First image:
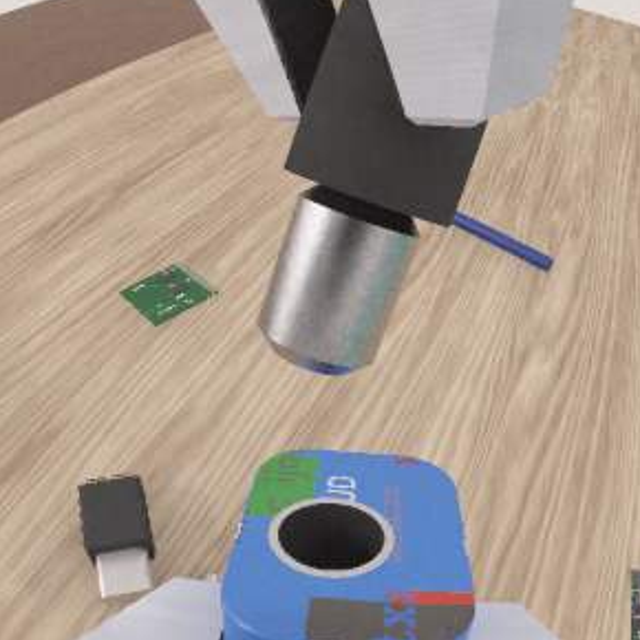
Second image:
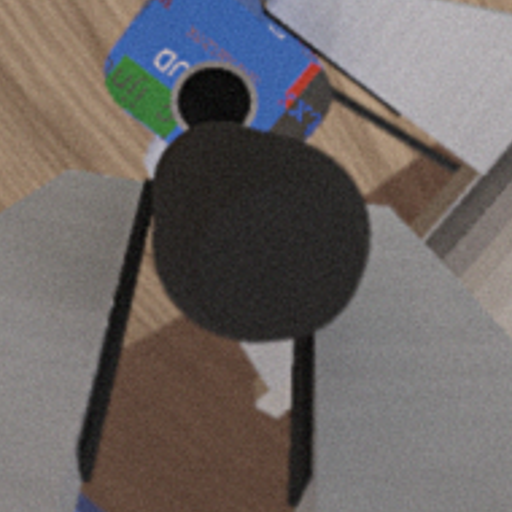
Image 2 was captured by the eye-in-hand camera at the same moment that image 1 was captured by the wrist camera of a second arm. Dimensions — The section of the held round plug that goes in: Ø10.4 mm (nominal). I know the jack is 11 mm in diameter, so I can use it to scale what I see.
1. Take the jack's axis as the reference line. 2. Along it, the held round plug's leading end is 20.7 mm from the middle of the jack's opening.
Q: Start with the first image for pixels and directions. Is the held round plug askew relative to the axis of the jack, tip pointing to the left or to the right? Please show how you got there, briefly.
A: Tip at [310, 355]
10 mm back along its center line: [350, 243]
If it were straight, that would be at [315, 238]
The difference has a component of 34.9 px to the right
At about 12.62 px/mm, that's 34.9 / 12.62 = 2.8 mm
Its tail end leans asin(2.8 / 10) = 16° that way, so its tip points to the left
Answer: Left
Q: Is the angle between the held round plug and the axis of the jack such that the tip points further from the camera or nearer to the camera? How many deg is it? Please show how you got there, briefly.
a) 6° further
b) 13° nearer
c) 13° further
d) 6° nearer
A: If it were straight, the held round plug would be seen about 66° from end-on
It's seen about 72° from end-on
Its tail end leans 72 - 66 = 6° further from the camera, so its tip points nearer to the camera
Answer: d
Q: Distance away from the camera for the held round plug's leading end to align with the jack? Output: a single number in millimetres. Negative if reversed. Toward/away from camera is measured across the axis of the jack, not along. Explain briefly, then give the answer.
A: The first image: tip at [310, 355], jack at [331, 535]
The second image: tip at [210, 173], jack at [214, 102]
Let g be the gap along the axis, d the offset away from the first image's camera, and s the offset to the right in the first image
s ≈ -2.8 mm
In the first image it looks 14.6 mm out along the axis: 0.76 g + 0.64 d + 0.02 s = 14.6
In the second image it looks -0.1 mm across the axis (right is positive): -0.84 d + 0.55 s = -0.1
Solving: g = 20.7 mm, d = -1.7 mm
Answer: 1.7
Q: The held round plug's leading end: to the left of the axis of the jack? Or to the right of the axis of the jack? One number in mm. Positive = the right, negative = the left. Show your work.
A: Tip at [310, 355], jack at [331, 535]
Gap along the axis ≈ 20.7 mm
Pushed straight in, it lands at [302, 544]
Its miss has a component of 28.0 px to the left
Scale that way ≈ 9.94 px/mm
Offset = 28.0 / 9.94 = 2.8 mm
Answer: -2.8
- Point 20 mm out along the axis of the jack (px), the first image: [343, 356]
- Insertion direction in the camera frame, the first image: [-0.05, 0.94, 0.33]
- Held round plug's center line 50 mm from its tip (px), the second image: [274, 255]
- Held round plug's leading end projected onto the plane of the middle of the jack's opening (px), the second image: [212, 123]
